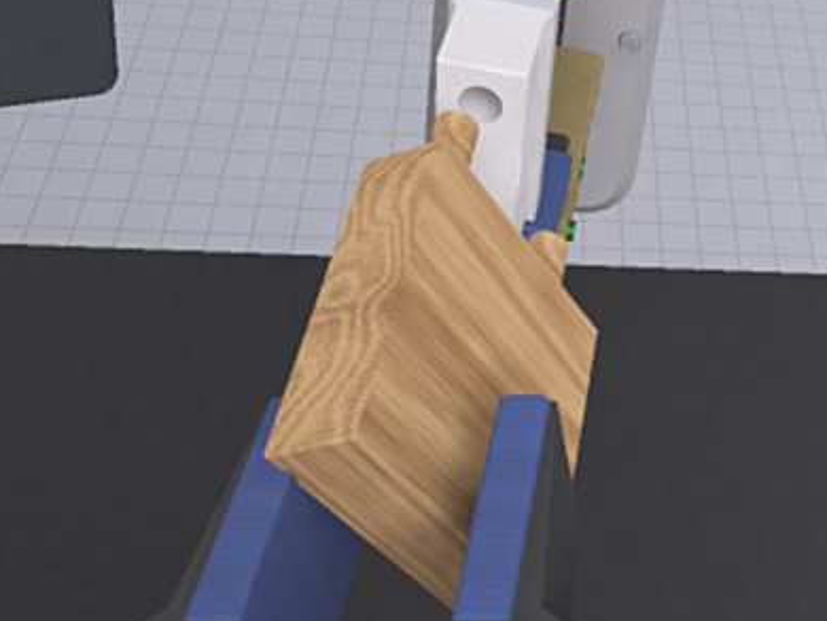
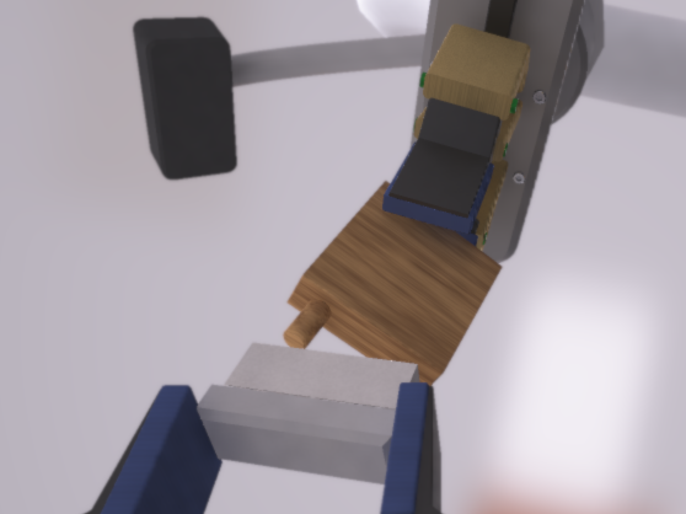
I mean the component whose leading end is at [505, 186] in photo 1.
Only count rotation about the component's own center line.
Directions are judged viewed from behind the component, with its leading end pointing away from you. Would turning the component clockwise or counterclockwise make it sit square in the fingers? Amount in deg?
Clockwise, 21 degrees
